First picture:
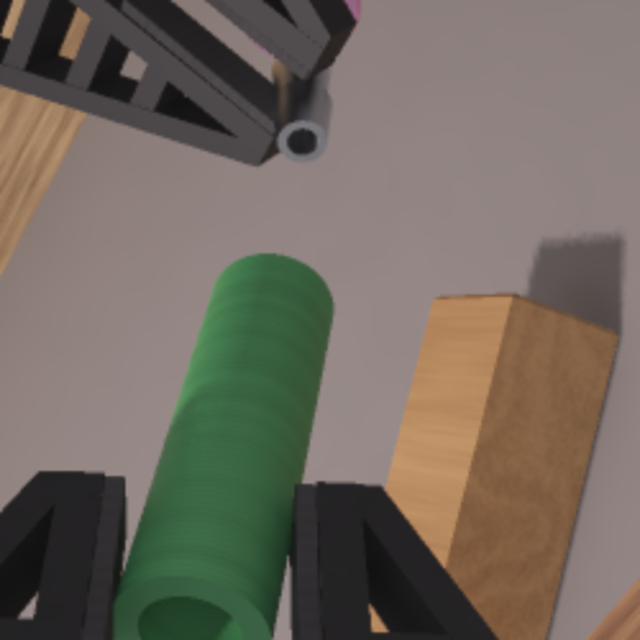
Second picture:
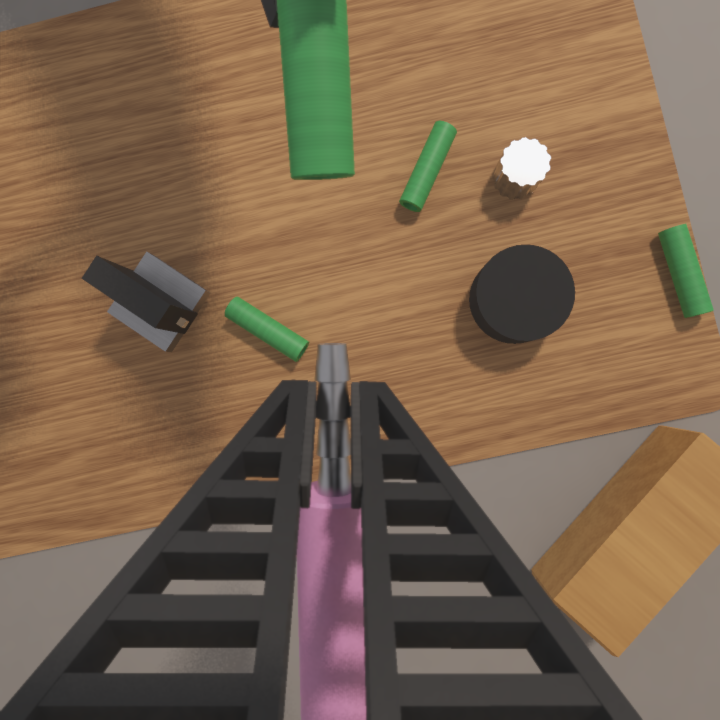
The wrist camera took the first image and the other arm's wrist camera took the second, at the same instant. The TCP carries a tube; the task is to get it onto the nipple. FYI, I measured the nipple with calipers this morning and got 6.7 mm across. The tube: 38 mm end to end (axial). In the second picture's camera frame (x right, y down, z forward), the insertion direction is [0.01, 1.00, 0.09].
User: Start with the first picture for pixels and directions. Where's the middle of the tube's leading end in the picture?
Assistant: (273, 303)
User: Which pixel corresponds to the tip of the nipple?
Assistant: (302, 142)
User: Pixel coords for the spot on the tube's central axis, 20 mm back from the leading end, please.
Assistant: (235, 452)
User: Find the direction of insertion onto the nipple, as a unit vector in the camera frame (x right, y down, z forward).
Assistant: [0.01, -0.70, 0.71]
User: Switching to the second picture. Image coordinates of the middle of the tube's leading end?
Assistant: (322, 177)
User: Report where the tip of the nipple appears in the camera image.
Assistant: (332, 343)
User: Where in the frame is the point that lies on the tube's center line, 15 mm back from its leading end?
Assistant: (316, 80)
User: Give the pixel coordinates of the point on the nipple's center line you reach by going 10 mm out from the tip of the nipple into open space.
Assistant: (331, 288)
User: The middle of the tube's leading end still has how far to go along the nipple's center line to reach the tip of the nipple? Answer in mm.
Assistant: 28.4 mm
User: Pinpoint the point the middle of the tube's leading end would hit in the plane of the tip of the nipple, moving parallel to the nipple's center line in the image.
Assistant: (326, 345)
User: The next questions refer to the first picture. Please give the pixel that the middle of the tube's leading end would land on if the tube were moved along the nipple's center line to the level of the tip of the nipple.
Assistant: (274, 121)
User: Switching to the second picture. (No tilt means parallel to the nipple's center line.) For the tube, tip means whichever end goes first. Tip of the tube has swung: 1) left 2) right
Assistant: 2
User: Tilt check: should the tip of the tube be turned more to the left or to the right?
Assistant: left
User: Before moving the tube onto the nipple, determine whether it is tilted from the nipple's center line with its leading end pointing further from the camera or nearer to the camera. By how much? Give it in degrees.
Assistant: 10° further
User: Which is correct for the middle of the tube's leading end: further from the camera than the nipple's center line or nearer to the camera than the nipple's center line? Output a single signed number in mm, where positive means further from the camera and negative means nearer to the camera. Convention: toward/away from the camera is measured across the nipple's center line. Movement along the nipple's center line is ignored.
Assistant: -3.7
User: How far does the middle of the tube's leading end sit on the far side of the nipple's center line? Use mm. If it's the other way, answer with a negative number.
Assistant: -3.7
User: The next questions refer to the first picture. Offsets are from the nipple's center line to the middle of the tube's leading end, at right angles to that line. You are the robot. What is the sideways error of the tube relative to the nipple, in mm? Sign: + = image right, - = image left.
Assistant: -2.9 mm
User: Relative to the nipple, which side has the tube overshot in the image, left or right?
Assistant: Left
